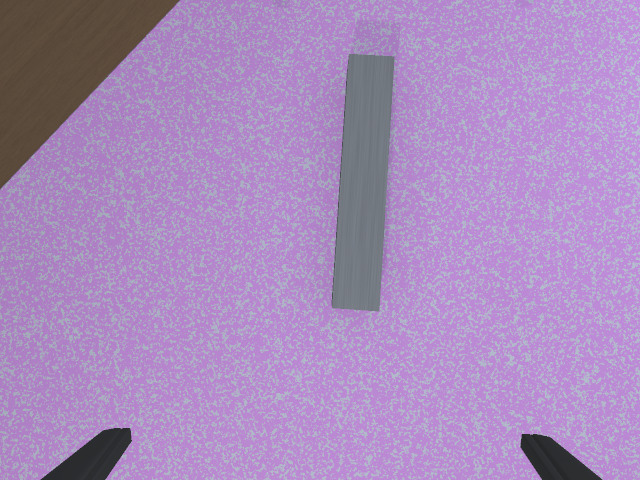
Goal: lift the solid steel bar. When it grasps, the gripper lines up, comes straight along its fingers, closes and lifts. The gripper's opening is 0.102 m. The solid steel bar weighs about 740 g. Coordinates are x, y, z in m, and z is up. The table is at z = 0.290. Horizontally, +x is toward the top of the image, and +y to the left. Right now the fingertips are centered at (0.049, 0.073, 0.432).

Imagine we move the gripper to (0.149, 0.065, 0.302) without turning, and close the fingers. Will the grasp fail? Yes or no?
No

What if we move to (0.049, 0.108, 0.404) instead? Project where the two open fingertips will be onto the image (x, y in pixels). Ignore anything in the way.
(72, 395) and (375, 399)
